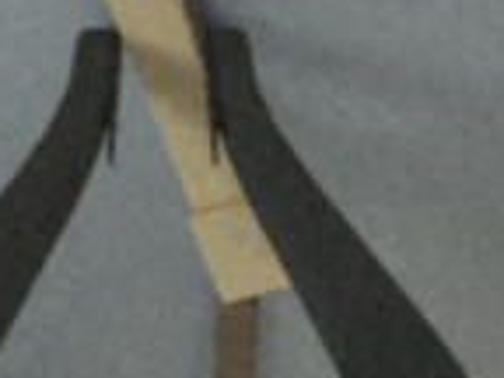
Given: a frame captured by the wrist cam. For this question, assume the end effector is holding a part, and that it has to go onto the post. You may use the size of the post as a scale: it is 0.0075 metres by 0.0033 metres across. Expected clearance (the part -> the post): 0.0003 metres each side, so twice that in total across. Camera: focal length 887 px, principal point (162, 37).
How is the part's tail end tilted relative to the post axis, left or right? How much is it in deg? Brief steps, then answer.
Leading end at (256, 281)
50 mm back along its center line: (155, 26)
If it were straight, that would be at (270, 14)
The difference has a component of 115.7 px left
At about 6.45 px/mm, that's 115.7 / 6.45 = 17.9 mm
Its tail end leans asin(17.9 / 50) = 21° that way, so its leading end points right
Answer: 21 degrees left
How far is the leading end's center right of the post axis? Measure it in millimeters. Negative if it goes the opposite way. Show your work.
Leading end at (256, 281), post at (237, 296)
Gap along the axis ≈ 4.4 mm
Pushed straight on, it lands at (255, 302)
Its miss has a component of 17.4 px right
Scale that way ≈ 5.69 px/mm
Offset = 17.4 / 5.69 = 3.1 mm
Answer: 3.1
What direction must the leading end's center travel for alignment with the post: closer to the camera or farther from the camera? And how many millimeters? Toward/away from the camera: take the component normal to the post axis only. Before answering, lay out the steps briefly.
Leading end at (256, 281), post at (237, 296)
Gap along the axis ≈ 4.4 mm
Pushed straight on, it lands at (255, 302)
Its miss has a component of 4.5 px closer to the camera
Scale that way ≈ 3.68 px/mm
Offset = 4.5 / 3.68 = 1.2 mm
Answer: 1.2 mm farther
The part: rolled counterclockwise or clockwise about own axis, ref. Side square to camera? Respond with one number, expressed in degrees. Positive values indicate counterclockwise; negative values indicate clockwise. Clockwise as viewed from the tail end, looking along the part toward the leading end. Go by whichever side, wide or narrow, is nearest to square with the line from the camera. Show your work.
Across its leading end, its midline runs from (223, 291) to (289, 272)
Square to the camera, that would run from (223, 294) to (288, 269)
So it's rolled about 11° clockwise
Answer: -11
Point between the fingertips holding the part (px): (162, 38)
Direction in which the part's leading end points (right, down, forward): [0.35, 0.89, 0.30]
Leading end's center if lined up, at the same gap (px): (238, 276)
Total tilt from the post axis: 21 degrees
